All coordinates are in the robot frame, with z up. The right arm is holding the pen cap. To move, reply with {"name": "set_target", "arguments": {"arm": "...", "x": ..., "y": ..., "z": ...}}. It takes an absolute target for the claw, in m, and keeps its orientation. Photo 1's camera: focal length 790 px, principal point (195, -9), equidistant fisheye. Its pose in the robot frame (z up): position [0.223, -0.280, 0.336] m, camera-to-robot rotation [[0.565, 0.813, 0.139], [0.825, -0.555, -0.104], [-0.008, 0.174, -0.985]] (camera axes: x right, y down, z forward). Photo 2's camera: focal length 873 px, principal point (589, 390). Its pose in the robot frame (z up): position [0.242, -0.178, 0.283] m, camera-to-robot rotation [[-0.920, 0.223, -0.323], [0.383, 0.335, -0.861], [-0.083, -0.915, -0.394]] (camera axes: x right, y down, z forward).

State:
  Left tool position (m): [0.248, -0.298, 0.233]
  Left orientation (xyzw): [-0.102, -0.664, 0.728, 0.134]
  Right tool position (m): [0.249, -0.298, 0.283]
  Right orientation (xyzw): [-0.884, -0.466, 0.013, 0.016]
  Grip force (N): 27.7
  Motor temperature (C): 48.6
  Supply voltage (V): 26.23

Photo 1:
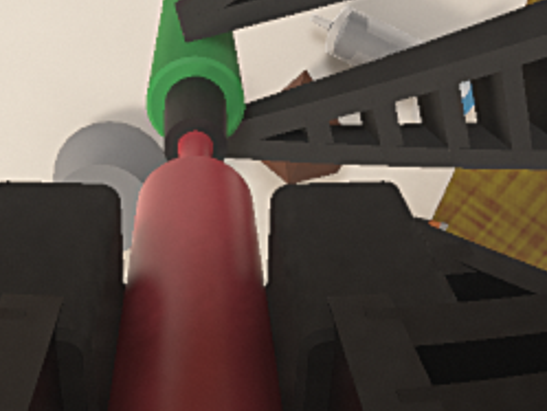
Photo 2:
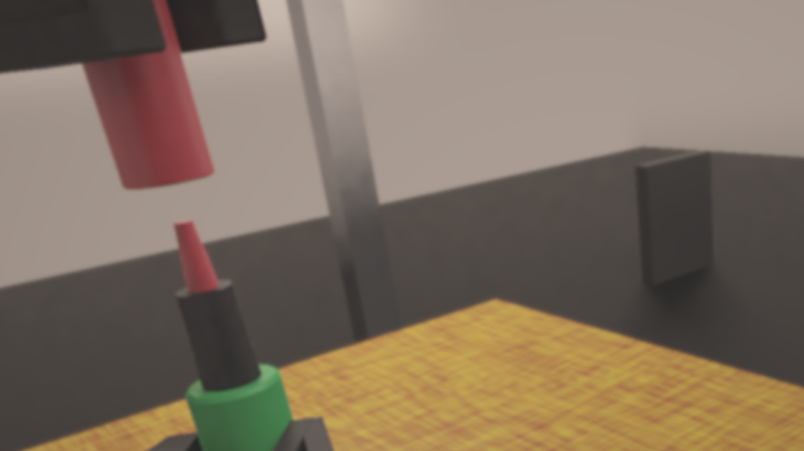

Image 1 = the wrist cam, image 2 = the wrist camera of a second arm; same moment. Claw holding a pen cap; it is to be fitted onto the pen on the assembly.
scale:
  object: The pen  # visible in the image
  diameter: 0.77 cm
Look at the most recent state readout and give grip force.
27.7 N
